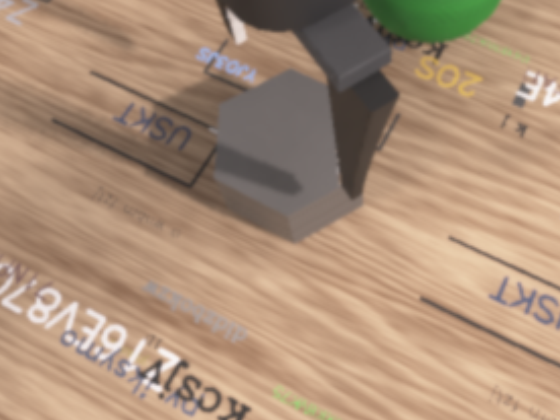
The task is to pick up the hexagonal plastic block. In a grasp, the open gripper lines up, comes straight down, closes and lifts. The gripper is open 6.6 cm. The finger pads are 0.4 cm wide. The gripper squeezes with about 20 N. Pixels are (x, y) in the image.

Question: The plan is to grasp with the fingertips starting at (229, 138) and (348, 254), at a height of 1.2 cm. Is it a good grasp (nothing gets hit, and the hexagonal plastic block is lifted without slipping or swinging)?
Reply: No.
